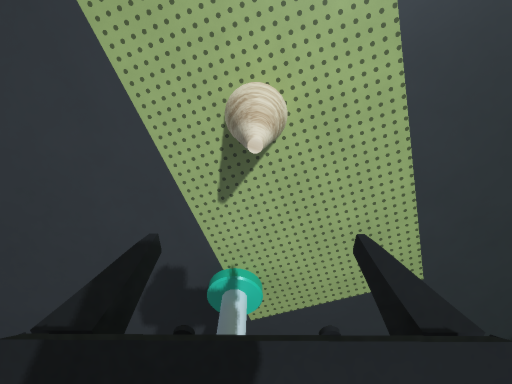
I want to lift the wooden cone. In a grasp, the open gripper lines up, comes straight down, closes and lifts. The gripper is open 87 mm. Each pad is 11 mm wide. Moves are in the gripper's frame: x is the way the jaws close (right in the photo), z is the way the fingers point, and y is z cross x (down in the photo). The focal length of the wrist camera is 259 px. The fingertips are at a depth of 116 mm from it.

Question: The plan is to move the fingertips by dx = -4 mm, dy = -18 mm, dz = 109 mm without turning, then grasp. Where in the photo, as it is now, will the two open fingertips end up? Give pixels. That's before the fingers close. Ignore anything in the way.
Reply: (198, 138) and (307, 138)

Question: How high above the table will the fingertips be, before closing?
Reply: 111 mm

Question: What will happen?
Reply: It's held firmly, and lifts cleanly.
